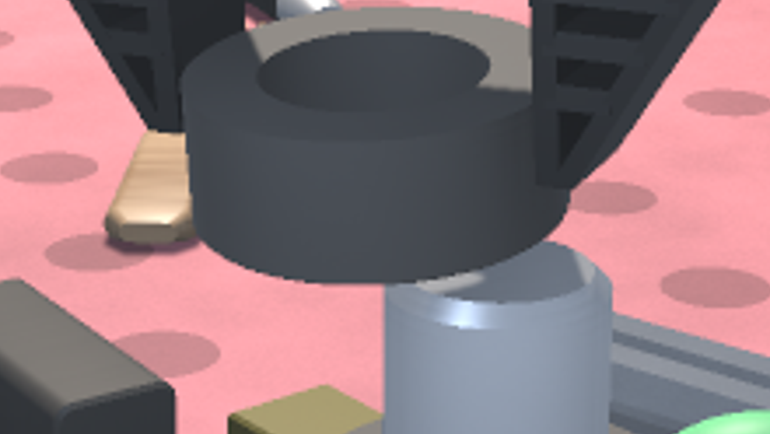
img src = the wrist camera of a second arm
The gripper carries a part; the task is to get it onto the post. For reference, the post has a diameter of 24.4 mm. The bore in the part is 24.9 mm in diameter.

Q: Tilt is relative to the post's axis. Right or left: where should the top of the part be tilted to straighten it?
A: right
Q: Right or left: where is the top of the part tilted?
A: left
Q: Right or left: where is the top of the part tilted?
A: left
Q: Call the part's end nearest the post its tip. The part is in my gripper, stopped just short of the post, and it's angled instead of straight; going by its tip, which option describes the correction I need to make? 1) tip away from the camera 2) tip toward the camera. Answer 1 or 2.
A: 2
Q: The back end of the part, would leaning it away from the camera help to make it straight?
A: Yes
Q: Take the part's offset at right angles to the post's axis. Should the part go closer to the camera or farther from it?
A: Closer
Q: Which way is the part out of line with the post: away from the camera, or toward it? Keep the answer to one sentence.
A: It is out of line away from the camera.
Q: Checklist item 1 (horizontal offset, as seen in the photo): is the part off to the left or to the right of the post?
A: Left
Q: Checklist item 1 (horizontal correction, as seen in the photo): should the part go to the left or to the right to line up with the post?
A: Right
